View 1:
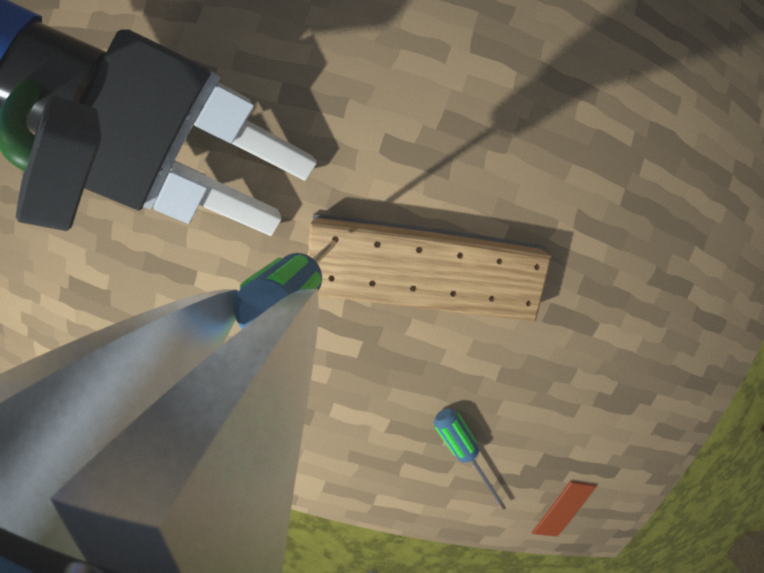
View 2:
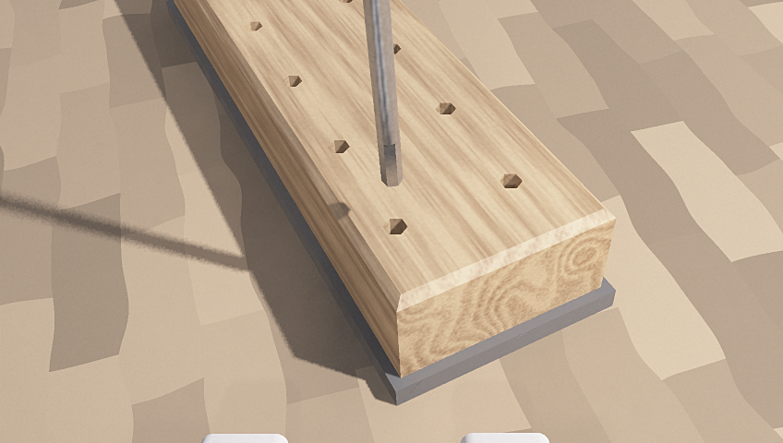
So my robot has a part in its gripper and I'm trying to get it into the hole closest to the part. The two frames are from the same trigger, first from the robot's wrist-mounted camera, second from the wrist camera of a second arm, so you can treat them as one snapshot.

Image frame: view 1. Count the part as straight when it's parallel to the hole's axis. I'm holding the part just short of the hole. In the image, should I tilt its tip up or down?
Up
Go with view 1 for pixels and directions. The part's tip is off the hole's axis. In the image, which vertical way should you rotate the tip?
Up
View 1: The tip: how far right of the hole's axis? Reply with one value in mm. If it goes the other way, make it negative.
0.2
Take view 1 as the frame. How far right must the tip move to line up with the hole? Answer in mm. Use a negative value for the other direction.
-0.2
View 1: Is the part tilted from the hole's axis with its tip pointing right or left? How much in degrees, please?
Right, 2 deg
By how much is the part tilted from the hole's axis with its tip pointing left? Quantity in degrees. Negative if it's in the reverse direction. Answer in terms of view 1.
-2
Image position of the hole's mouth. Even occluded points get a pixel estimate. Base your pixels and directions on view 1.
[335, 239]
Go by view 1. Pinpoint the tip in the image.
[333, 243]
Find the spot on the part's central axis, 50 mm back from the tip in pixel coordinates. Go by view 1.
[314, 261]
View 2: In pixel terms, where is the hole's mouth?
[395, 226]
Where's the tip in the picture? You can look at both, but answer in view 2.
[392, 180]
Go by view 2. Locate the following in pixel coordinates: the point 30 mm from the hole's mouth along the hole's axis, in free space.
[387, 88]
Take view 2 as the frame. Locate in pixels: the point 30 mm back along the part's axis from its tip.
[379, 32]
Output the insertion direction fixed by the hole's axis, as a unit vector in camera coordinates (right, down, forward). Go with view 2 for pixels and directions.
[0.04, 0.69, 0.72]
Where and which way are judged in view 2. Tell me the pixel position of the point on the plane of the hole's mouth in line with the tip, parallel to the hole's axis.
[395, 225]
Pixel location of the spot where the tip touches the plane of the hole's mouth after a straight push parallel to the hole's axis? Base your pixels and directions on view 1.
[335, 239]
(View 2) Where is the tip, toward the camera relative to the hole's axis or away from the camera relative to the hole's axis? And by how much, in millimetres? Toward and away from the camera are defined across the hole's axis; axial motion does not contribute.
Away, 0.3 mm
